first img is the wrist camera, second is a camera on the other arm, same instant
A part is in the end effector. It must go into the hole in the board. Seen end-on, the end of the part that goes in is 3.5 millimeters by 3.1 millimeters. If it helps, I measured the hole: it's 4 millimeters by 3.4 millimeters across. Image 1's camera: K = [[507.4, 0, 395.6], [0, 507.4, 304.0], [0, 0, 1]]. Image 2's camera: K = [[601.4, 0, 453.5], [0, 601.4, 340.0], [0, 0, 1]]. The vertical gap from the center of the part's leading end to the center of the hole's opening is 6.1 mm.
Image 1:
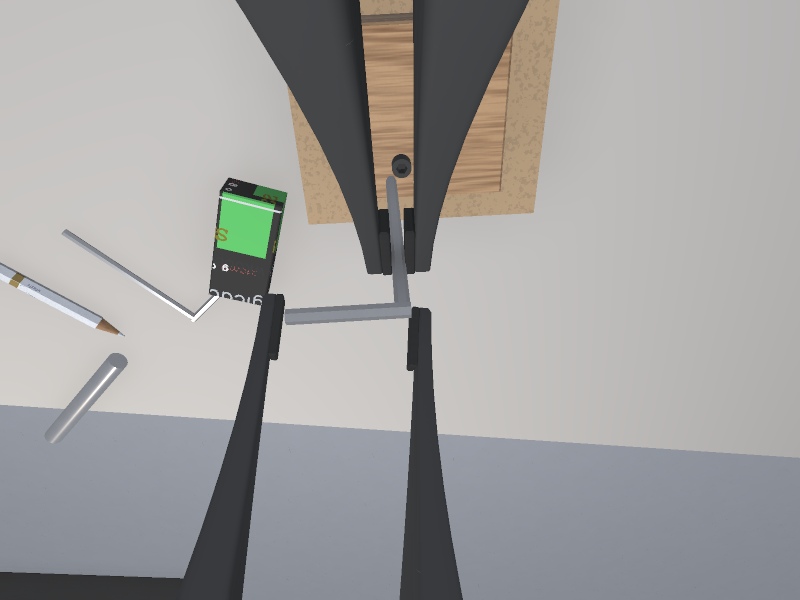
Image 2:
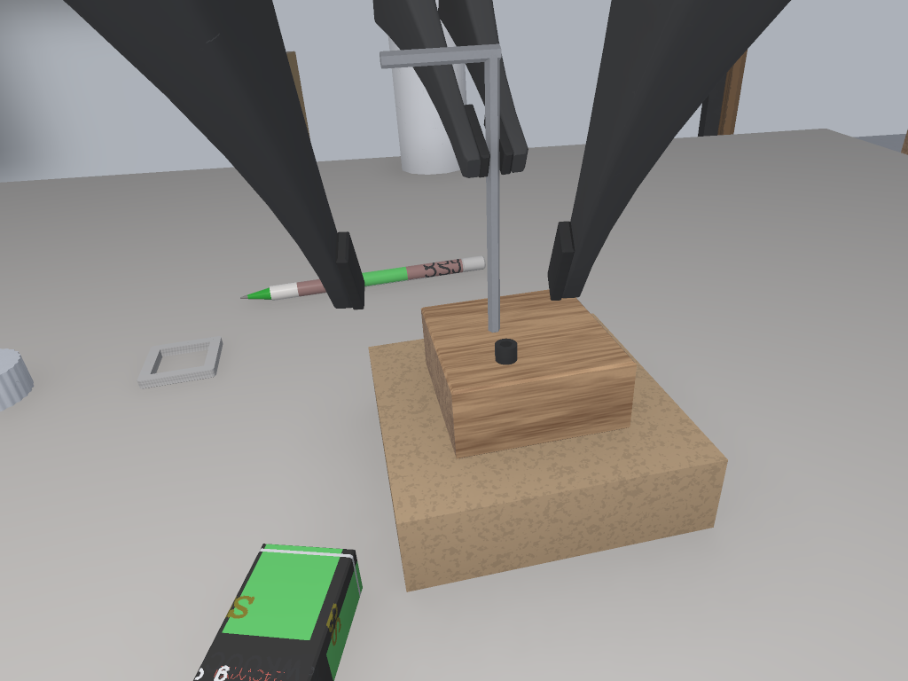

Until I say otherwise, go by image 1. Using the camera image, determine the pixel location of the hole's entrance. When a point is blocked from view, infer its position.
(401, 168)
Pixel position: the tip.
(390, 180)
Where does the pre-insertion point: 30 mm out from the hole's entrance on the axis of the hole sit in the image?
(405, 204)
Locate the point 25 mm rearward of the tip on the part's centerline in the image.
(394, 213)
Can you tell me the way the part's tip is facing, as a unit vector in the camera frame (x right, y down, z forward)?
[-0.04, -0.59, 0.81]
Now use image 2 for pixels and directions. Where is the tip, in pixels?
(494, 330)
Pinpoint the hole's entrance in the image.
(505, 344)
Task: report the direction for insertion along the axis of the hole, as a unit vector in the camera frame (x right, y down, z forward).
[0.06, 0.87, 0.49]
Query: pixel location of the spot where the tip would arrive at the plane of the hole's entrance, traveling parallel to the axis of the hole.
(494, 348)
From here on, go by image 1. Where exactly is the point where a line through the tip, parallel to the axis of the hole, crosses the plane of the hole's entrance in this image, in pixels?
(390, 173)
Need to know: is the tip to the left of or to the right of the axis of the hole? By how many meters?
0.004 m left
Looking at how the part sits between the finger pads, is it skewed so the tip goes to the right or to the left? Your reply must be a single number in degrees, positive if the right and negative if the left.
-1
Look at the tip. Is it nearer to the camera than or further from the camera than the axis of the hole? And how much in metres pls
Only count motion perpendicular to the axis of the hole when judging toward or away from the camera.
0.001 m further
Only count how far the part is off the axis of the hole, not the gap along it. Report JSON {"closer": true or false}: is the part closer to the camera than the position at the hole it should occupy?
{"closer": false}
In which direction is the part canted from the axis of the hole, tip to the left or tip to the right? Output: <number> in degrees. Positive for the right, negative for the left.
-1
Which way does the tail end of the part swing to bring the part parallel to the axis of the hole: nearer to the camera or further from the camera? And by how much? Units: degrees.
1 degree nearer
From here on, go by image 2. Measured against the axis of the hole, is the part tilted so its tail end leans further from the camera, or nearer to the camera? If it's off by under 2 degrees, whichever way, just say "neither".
neither
